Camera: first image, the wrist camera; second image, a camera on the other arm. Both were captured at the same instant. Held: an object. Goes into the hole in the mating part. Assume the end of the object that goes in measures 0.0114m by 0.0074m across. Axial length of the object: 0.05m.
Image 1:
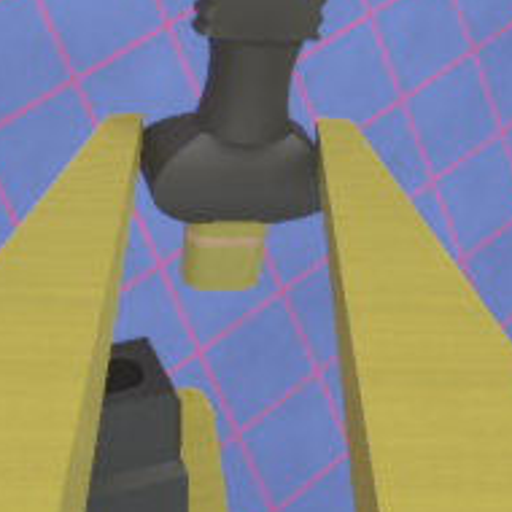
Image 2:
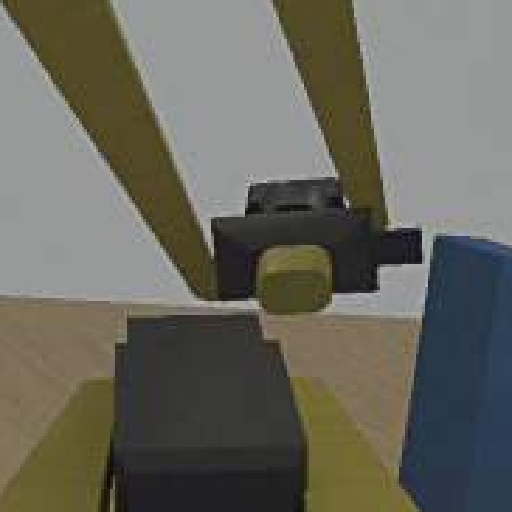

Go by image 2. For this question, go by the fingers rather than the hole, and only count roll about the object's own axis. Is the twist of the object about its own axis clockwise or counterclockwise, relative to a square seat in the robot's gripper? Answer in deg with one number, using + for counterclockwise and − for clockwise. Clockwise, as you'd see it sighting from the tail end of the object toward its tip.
16

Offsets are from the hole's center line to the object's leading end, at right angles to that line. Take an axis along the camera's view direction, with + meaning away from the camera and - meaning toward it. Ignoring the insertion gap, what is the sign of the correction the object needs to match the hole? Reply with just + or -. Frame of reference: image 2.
+
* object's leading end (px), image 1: (217, 277)
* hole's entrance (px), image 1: (101, 375)
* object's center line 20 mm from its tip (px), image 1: (237, 148)
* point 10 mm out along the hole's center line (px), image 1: (100, 314)
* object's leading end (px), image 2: (294, 292)
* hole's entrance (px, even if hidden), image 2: (192, 362)
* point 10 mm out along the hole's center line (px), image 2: (189, 335)
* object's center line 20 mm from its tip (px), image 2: (295, 248)
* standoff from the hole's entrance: 1.52 cm
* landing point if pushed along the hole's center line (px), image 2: (307, 330)
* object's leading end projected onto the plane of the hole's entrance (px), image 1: (216, 370)

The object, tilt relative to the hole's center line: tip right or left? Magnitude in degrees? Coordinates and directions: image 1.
7° left
